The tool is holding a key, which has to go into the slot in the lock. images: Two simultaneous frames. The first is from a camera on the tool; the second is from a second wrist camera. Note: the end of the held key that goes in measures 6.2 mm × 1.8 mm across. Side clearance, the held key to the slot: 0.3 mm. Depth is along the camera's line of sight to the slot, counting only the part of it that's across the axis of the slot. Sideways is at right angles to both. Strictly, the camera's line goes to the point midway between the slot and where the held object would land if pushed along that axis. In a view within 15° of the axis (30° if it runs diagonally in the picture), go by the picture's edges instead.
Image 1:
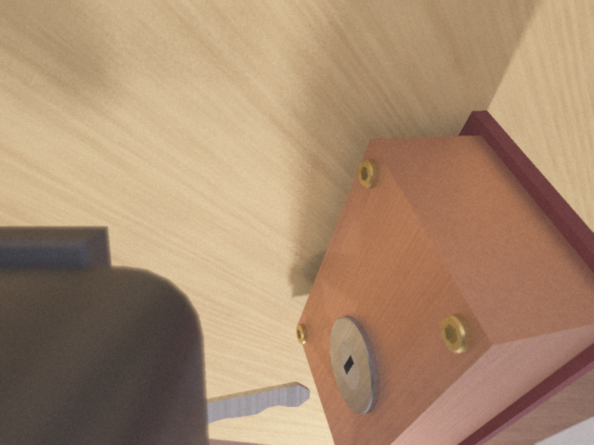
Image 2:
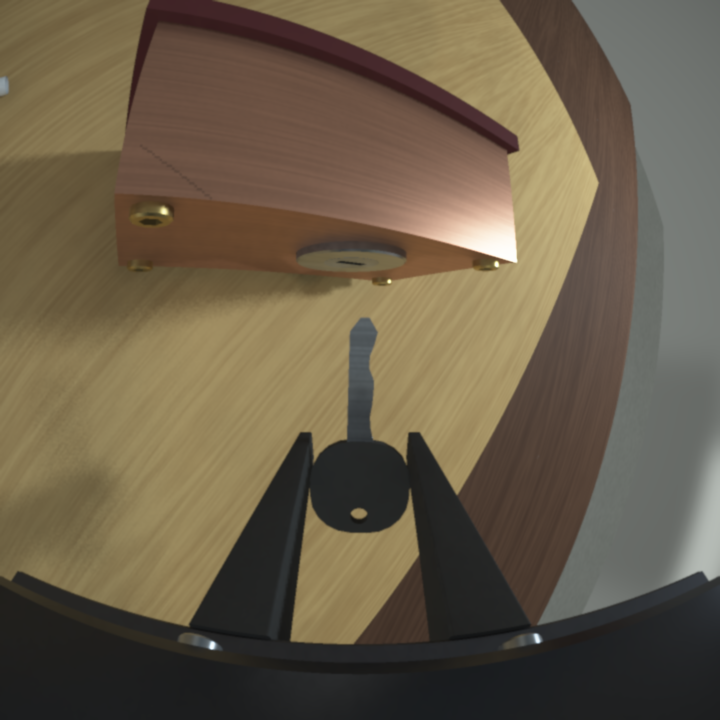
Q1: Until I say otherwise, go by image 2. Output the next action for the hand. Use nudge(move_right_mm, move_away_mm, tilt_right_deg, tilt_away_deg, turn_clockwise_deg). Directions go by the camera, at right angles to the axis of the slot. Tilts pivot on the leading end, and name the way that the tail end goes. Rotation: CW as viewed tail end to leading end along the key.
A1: nudge(-3.0, 3.5, 2, 1, 35)

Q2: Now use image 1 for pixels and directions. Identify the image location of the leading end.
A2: (308, 392)

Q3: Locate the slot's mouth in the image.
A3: (348, 364)

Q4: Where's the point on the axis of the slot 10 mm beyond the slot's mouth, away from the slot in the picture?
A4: (312, 372)

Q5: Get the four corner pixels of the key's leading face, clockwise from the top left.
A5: (307, 387), (310, 391), (310, 397), (307, 393)

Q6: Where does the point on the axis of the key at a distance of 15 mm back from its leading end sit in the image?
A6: (249, 404)

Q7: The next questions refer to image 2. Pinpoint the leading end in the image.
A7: (365, 317)

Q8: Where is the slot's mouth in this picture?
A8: (351, 263)

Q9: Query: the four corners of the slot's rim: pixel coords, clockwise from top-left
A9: (335, 262), (341, 260), (367, 263), (360, 265)

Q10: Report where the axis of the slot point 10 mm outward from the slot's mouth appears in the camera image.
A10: (351, 307)

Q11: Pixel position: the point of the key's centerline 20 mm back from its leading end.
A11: (362, 411)

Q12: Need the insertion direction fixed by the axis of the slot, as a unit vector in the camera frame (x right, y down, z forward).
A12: [0.00, -1.00, -0.07]

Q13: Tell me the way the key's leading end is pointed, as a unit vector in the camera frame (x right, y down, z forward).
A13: [0.03, -1.00, -0.04]

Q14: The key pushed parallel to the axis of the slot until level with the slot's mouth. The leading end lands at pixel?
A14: (365, 259)

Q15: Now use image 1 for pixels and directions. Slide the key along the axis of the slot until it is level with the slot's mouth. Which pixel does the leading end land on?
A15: (354, 382)
